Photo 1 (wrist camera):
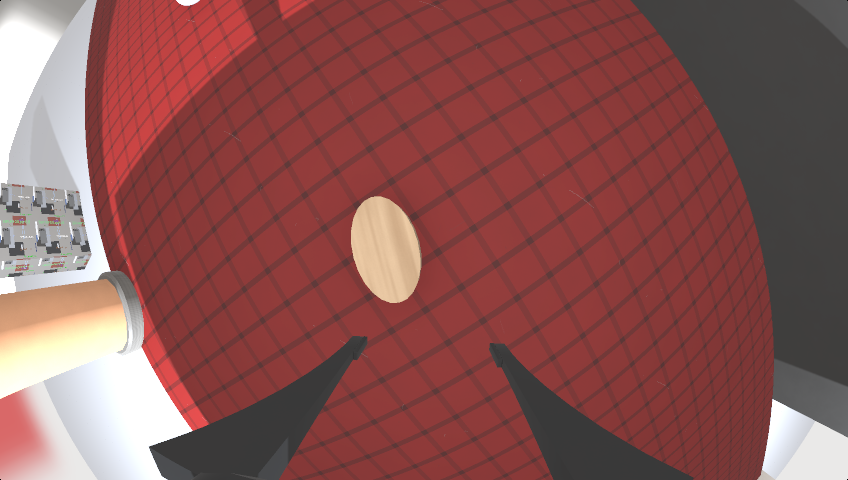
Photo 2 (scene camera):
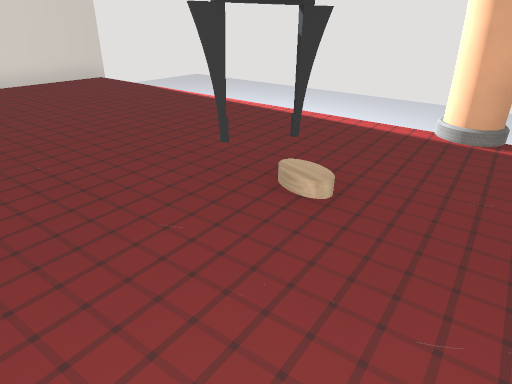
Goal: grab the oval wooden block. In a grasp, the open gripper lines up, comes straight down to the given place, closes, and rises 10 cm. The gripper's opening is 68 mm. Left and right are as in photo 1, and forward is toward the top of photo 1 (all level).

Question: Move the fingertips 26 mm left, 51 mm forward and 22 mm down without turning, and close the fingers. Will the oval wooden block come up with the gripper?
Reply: Yes
